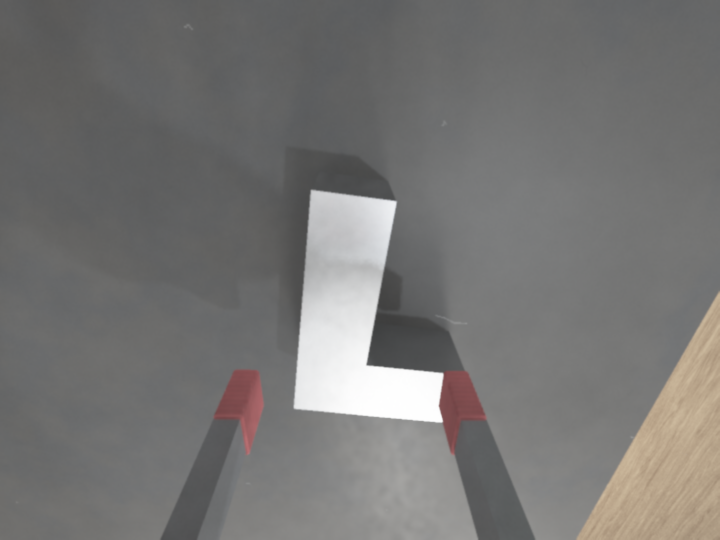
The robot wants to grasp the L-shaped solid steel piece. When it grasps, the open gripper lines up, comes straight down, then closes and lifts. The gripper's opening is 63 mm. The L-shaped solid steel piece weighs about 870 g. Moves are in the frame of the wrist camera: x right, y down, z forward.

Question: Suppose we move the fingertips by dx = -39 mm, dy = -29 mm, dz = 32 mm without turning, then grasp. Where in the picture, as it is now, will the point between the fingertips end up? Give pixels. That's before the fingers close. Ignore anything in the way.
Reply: (265, 299)

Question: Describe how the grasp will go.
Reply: A finger hits the L-shaped solid steel piece on the way in.

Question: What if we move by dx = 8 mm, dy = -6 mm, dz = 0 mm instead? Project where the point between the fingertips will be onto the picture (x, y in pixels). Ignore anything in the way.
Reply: (374, 372)

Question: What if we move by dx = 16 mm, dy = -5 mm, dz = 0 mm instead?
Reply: (396, 373)

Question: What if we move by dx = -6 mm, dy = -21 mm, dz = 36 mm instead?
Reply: (341, 315)
